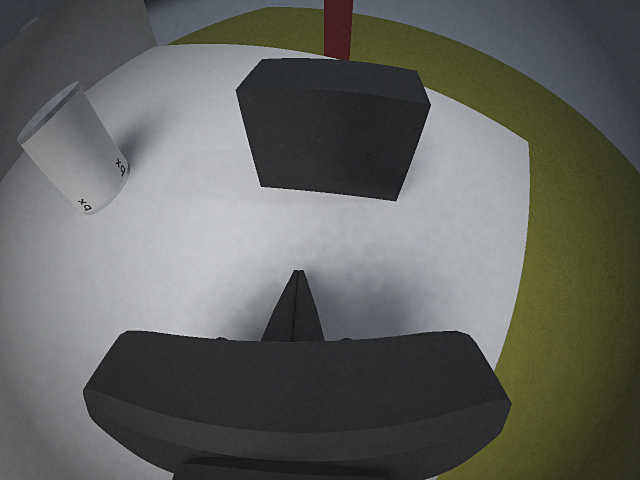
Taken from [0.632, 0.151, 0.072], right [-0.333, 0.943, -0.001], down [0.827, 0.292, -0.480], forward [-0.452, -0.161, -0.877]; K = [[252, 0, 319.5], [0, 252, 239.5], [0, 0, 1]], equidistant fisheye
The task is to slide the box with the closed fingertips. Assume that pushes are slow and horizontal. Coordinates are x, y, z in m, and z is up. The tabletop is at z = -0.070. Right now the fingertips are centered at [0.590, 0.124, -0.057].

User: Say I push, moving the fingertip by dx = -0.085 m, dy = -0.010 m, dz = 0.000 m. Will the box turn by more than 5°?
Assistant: No
